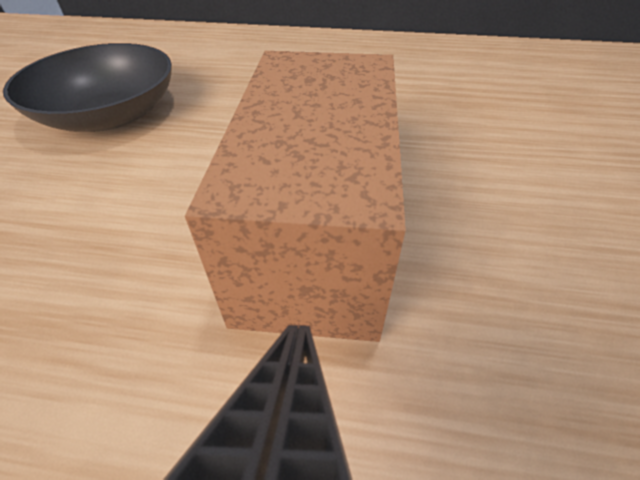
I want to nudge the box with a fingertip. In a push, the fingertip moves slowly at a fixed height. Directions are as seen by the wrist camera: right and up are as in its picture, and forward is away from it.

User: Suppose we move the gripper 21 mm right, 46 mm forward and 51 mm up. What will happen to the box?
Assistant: It slides, and turns counterclockwise by about 10° (seen from above).
